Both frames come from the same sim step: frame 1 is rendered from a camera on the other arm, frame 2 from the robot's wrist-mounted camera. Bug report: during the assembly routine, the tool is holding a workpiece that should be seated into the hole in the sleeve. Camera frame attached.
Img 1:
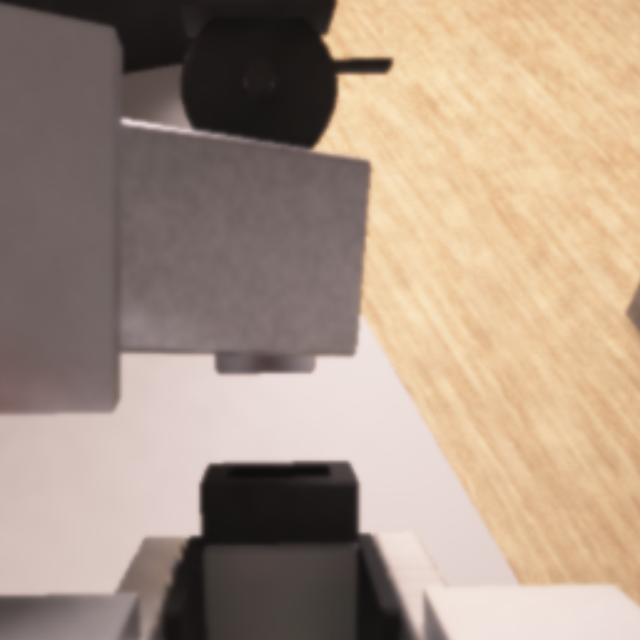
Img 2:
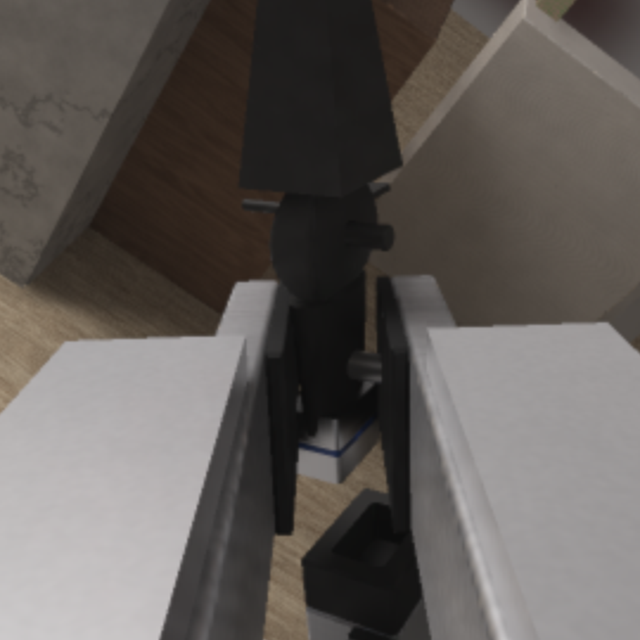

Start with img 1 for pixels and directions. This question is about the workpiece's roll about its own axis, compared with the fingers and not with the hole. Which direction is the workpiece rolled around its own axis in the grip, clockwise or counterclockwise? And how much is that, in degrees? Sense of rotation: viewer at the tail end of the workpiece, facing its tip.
29 degrees clockwise

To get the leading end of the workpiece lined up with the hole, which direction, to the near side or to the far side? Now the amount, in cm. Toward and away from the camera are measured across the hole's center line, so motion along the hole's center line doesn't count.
0.43 cm to the near side

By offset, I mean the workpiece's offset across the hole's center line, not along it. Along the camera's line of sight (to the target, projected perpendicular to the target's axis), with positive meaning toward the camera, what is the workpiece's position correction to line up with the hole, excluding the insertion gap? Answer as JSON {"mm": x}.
{"mm": 4.3}

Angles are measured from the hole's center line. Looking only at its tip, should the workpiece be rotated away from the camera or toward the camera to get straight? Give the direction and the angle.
Toward the camera, 2°

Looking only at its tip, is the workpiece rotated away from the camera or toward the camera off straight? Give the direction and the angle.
Away from the camera, 2°

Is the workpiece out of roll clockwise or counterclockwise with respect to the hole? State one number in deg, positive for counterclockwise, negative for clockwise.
2

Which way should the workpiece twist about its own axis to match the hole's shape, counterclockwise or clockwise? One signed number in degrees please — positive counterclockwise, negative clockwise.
-2

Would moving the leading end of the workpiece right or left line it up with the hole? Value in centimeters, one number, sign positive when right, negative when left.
0.14
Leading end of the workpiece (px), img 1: [265, 370]
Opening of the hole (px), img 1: [279, 471]
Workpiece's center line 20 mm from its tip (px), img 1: [261, 189]
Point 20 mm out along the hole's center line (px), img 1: [275, 295]
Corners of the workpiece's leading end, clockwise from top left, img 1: [219, 368], [309, 366], [313, 373], [217, 375]
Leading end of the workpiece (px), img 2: [337, 456]
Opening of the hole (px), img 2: [377, 532]
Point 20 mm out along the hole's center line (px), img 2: [368, 396]
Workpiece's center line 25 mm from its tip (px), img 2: [328, 272]
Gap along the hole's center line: 1.14 cm
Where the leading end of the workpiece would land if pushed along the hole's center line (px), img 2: [342, 530]
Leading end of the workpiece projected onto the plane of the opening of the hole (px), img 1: [267, 464]
